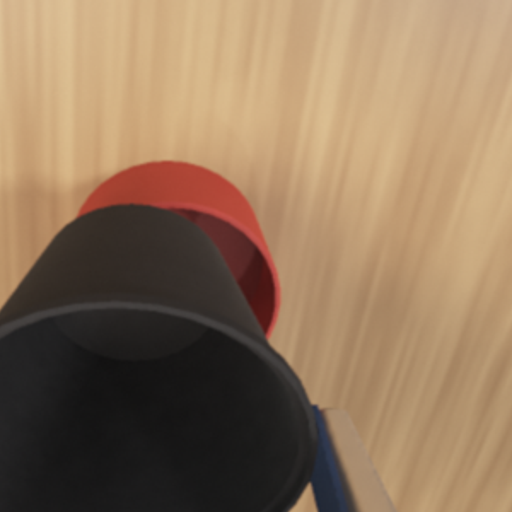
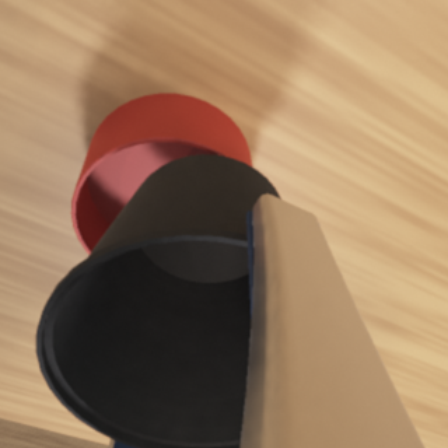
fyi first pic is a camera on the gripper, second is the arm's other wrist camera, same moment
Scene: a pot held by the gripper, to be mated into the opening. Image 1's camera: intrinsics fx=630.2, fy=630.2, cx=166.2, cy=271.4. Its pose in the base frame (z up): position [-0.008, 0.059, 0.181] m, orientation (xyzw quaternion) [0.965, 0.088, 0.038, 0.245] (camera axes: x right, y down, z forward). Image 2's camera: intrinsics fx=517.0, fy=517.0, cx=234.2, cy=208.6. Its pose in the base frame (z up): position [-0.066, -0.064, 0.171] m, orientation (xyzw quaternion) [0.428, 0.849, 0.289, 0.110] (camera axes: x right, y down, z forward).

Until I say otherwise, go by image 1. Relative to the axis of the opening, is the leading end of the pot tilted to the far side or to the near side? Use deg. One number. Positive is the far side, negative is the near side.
-4
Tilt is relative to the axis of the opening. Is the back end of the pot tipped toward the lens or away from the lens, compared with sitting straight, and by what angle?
Away from the lens, 4°
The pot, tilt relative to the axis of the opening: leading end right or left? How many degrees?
Right, 1°
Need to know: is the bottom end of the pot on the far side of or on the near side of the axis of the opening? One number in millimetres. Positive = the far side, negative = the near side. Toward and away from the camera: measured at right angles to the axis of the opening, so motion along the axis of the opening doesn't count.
-8.9
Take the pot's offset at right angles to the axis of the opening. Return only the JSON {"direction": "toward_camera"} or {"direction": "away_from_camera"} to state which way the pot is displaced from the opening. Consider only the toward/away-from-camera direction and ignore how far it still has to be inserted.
{"direction": "toward_camera"}
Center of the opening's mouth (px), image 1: (169, 306)
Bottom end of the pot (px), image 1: (133, 288)
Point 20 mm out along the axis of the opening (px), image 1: (172, 356)
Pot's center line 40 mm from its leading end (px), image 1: (124, 421)
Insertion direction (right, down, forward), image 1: [-0.03, -0.48, 0.88]
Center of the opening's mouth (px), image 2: (167, 221)
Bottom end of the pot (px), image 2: (208, 223)
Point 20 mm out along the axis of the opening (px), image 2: (163, 268)
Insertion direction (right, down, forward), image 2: [-0.06, -0.58, 0.81]
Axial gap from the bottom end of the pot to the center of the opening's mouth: 6.5 mm
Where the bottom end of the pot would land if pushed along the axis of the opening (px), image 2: (207, 210)
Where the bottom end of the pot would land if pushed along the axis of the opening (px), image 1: (133, 274)
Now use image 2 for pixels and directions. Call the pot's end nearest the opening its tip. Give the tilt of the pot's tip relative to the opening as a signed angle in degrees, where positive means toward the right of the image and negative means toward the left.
+3°
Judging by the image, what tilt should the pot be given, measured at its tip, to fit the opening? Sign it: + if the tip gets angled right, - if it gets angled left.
-3°
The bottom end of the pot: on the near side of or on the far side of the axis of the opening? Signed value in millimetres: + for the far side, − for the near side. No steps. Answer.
-4.3
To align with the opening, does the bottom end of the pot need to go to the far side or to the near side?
Far side
